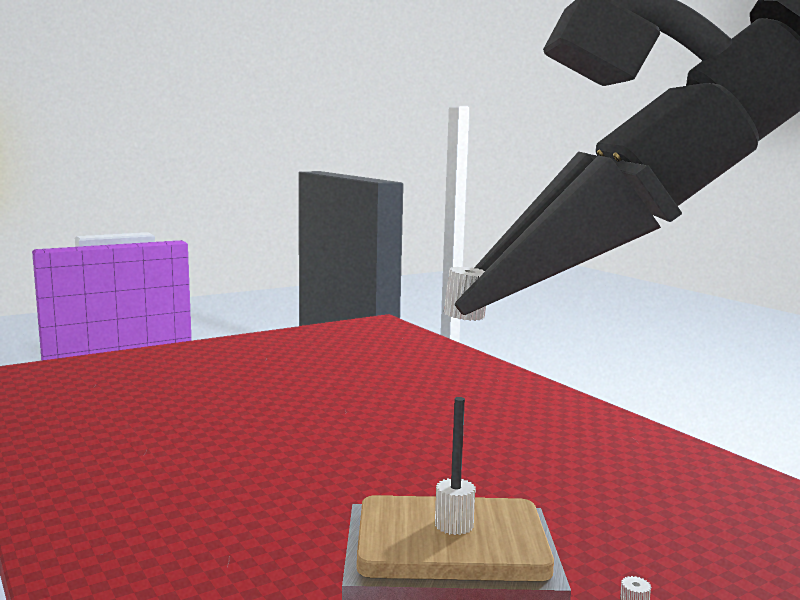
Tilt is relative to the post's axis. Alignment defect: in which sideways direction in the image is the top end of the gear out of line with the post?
Right
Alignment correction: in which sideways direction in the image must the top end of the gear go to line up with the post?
Left
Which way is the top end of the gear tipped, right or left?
It's tipped right.
